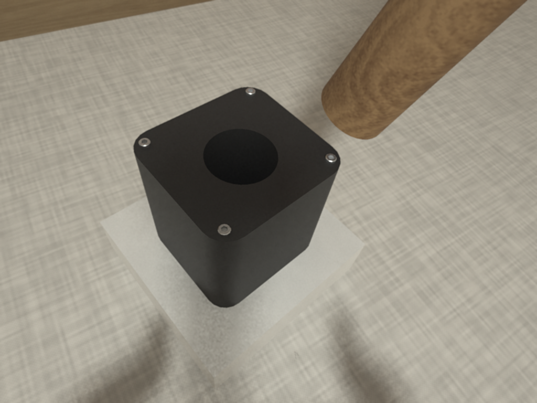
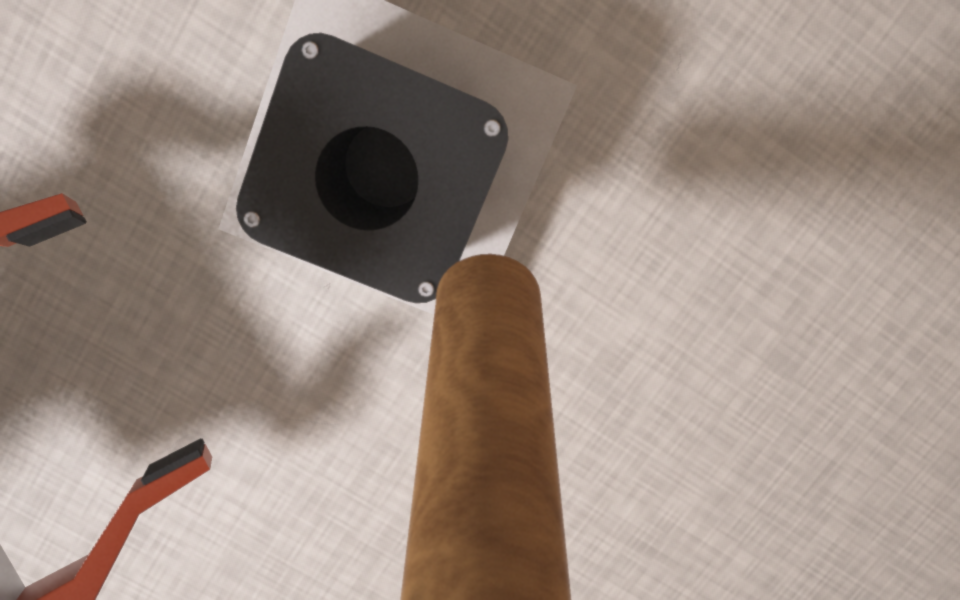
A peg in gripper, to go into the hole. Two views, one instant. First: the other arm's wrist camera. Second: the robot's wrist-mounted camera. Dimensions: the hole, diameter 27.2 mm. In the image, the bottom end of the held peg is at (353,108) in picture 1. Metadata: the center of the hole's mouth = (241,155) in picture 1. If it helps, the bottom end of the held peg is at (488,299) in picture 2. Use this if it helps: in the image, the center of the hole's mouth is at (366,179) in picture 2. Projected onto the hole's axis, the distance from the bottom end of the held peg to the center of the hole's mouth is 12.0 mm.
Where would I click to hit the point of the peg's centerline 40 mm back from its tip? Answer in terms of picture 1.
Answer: (433,20)
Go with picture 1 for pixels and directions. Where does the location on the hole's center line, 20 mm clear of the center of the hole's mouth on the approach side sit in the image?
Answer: (243,112)
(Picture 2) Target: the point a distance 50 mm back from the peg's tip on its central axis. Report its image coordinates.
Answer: (487,434)
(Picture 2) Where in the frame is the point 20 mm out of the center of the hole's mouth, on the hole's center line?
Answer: (355,187)
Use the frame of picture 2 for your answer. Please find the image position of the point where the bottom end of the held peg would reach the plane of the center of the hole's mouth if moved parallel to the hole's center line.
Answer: (487,288)
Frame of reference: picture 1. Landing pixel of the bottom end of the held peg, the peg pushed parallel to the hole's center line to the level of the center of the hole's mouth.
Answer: (344,132)
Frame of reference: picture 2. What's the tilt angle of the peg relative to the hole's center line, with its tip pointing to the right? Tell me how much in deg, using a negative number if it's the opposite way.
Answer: 1
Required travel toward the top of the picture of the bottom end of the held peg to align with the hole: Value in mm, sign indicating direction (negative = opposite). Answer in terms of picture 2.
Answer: 30
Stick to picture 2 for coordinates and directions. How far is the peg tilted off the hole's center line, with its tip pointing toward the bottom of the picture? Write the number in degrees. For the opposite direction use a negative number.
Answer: -18
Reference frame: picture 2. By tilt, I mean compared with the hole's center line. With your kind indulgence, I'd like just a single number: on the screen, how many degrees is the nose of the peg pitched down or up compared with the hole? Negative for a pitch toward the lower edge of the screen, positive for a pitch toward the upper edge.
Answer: +18°
